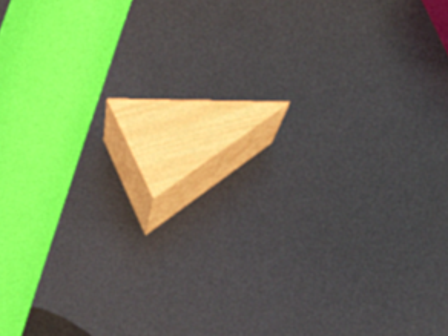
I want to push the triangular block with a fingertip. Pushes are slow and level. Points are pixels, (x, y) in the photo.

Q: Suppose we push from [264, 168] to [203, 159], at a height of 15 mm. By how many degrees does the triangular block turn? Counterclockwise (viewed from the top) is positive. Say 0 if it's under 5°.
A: 12
